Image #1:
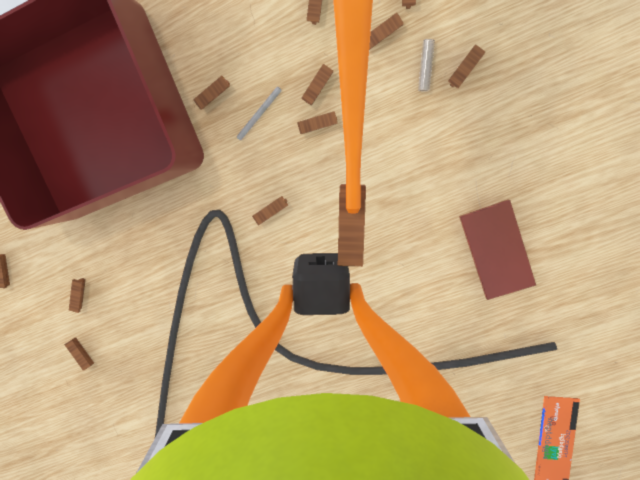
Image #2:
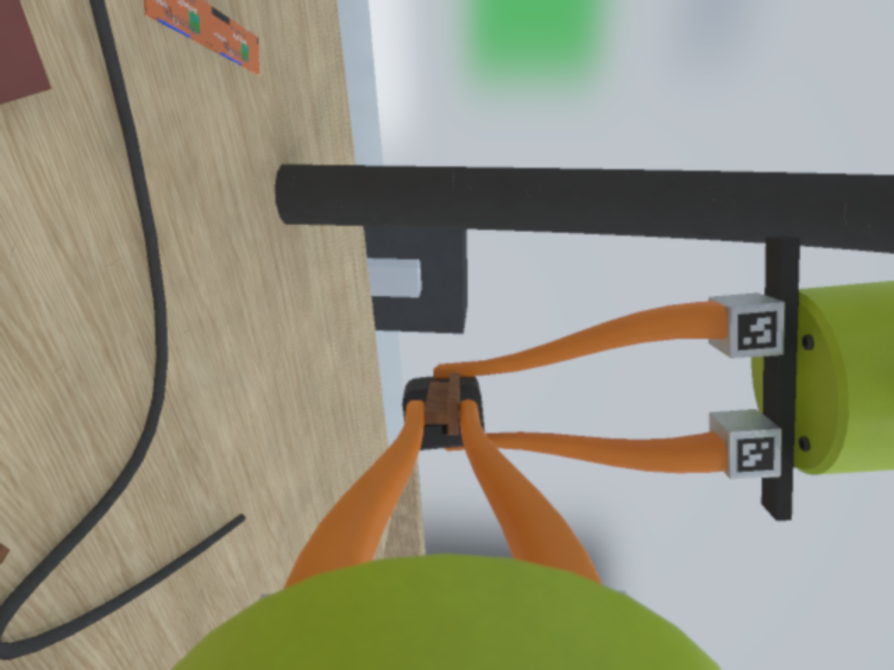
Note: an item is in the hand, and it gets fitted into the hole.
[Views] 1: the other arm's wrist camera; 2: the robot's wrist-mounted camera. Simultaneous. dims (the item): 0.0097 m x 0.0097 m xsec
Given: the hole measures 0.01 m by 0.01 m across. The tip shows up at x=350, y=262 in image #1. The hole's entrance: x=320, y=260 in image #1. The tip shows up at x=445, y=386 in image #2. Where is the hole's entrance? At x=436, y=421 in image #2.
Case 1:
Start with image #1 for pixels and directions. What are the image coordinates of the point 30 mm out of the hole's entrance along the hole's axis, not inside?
x=319, y=186
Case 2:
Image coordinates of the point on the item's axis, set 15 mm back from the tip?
x=351, y=225
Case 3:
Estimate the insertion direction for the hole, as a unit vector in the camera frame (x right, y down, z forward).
[0.02, 0.95, 0.30]
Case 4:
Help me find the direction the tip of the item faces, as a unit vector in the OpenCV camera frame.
[-0.01, 0.96, 0.26]
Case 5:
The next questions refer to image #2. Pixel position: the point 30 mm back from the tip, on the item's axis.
x=441, y=417
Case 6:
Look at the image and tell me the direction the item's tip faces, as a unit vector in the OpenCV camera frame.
[0.03, -0.20, 0.98]
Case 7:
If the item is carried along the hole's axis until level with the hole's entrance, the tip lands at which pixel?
x=445, y=386
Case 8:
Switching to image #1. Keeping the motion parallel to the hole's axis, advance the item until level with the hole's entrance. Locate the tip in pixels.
x=350, y=263
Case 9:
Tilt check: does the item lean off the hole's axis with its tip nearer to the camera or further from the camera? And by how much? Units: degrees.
nearer, 2°
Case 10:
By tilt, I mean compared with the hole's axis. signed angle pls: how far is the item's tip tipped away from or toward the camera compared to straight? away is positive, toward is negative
-2°
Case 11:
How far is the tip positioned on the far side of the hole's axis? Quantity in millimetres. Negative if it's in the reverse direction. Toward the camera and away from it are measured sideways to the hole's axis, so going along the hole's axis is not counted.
-4
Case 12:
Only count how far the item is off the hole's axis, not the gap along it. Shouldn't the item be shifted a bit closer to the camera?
No
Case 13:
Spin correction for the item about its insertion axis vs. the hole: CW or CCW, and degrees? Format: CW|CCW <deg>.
CCW 6
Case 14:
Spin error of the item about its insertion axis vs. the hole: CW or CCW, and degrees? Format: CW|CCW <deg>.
CW 6
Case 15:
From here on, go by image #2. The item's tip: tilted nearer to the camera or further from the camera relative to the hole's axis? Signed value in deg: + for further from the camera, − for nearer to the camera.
2
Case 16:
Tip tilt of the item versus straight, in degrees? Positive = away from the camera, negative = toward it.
+2°
